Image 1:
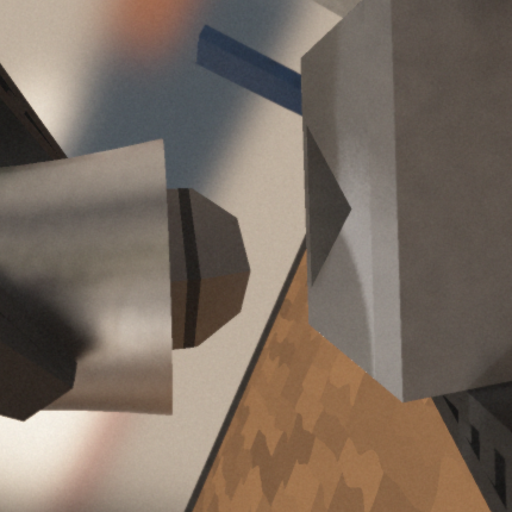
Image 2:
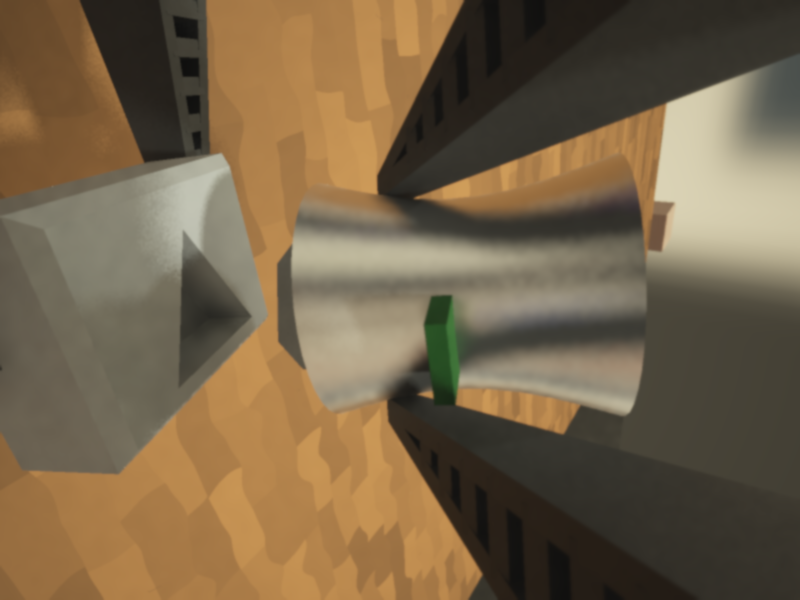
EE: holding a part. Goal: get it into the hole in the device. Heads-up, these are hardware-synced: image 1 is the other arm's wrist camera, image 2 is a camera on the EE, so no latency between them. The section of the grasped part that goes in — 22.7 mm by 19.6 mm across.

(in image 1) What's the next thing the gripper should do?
Twist the part 2 deg clockwise, as seen from its rear end. Move the part 7.6 mm up in the image and 3.3 mm closer to the camera. Then guide it straight in.
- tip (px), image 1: (242, 266)
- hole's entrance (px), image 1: (321, 206)
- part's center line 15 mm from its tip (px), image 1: (118, 276)
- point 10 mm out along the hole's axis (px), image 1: (247, 210)
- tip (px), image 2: (287, 303)
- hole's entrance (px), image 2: (208, 310)
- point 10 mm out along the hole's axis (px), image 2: (262, 308)
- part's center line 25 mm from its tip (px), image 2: (423, 297)
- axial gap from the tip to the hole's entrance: 10.5 mm
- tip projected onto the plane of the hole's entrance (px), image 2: (235, 306)
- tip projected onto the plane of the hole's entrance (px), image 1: (317, 260)
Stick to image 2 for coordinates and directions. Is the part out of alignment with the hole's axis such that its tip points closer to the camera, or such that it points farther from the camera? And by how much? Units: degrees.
0 deg
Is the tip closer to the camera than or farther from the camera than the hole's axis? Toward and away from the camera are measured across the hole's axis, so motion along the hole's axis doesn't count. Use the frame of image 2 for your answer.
farther
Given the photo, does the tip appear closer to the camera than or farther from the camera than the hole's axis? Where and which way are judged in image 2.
farther
